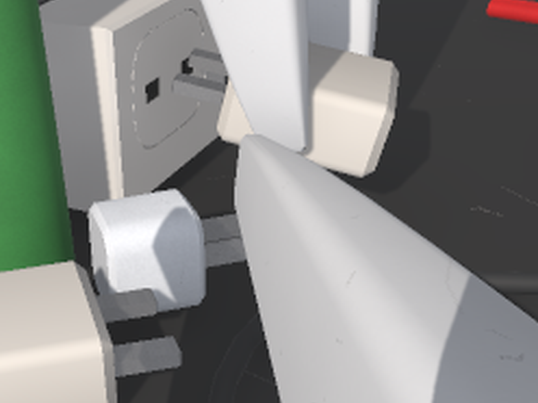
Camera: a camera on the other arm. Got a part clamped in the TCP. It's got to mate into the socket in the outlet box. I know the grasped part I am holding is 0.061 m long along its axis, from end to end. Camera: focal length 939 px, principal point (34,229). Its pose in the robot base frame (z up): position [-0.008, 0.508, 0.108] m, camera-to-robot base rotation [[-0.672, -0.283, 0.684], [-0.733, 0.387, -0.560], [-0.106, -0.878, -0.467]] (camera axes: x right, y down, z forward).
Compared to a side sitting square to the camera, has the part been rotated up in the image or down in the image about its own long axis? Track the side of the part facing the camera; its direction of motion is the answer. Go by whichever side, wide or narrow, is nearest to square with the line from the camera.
down
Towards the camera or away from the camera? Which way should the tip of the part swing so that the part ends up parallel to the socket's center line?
away
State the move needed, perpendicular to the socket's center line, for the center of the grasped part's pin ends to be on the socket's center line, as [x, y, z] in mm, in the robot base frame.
[-0.1, 0.4, -3.4]
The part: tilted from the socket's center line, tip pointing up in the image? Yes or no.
yes
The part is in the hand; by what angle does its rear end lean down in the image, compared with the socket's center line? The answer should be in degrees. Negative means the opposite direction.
+7
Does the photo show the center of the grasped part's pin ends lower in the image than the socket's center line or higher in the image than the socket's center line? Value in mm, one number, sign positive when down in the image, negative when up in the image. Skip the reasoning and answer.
-3.3
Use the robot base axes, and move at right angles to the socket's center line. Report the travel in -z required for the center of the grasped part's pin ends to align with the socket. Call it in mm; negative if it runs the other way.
+3.4
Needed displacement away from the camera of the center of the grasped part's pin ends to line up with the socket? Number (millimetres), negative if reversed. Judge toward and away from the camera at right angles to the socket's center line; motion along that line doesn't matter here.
+0.9
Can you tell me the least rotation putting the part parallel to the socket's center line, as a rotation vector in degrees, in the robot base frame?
[-3, 14, -15]
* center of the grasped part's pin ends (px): (182,68)
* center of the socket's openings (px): (170,78)
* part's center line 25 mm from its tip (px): (263,89)
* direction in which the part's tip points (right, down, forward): [-0.93, -0.28, 0.23]
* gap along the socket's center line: 4.0 mm
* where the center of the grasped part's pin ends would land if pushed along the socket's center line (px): (170,67)
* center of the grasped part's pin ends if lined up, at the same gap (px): (182,79)
